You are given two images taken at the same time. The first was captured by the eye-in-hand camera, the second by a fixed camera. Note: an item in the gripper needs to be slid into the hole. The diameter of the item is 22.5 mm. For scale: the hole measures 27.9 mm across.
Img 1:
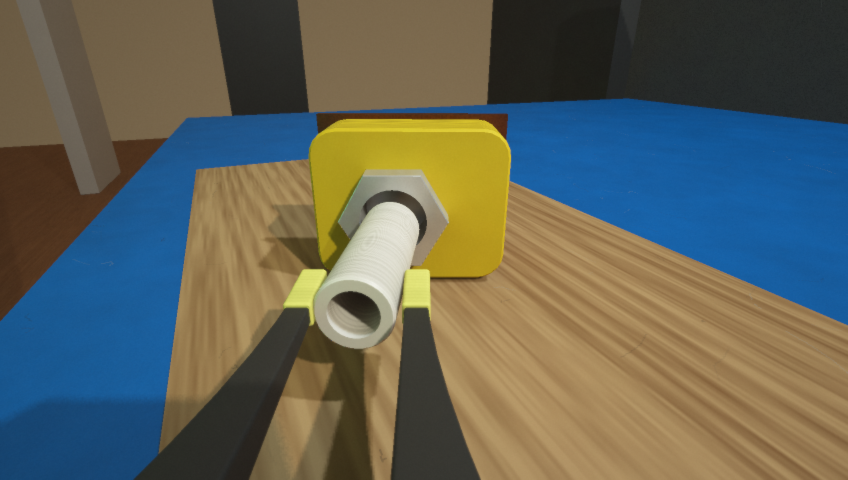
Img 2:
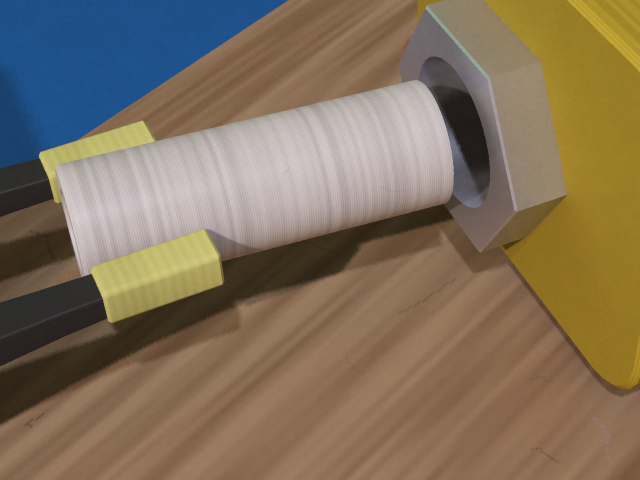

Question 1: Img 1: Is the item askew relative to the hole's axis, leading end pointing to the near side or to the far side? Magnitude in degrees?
0°

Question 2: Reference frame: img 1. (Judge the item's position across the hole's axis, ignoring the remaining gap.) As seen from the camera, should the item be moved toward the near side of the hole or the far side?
near

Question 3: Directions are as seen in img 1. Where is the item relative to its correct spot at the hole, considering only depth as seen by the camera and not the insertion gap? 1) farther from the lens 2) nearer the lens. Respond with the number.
1

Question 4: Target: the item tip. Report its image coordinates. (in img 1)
(391, 228)

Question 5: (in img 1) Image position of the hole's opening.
(393, 222)

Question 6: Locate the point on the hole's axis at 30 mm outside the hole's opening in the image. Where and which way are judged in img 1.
(385, 254)

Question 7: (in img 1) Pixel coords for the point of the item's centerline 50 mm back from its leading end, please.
(364, 289)

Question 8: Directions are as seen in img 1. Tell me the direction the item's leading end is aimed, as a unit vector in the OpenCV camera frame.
[0.09, -0.38, 0.92]

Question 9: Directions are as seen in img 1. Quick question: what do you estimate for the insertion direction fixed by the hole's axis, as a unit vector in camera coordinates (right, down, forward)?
[0.02, -0.40, 0.92]

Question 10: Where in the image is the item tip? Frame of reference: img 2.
(428, 142)

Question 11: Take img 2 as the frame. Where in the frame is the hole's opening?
(452, 132)

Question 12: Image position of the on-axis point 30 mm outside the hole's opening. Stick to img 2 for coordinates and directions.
(295, 182)

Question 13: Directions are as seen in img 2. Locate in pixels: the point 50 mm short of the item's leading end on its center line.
(153, 210)

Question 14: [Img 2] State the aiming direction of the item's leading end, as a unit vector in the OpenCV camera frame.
[0.95, -0.25, 0.21]

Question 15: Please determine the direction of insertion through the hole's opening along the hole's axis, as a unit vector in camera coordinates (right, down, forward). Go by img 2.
[0.92, -0.30, 0.25]

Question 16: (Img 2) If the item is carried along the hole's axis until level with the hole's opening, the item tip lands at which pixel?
(451, 135)

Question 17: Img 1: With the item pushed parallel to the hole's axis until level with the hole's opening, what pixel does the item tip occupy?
(392, 224)

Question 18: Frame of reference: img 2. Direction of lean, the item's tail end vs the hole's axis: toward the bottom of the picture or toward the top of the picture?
Up
